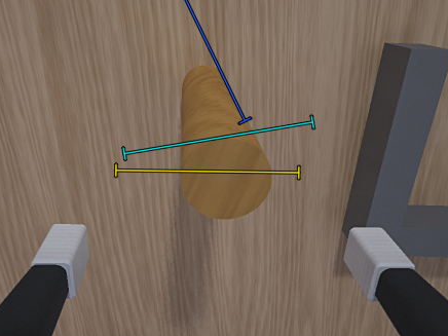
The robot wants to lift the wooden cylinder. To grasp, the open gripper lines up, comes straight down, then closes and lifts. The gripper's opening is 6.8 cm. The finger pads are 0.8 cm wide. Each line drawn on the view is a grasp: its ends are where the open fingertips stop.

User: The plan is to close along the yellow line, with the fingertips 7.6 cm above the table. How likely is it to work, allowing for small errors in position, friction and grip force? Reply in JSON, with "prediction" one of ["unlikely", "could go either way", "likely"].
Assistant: {"prediction": "unlikely"}
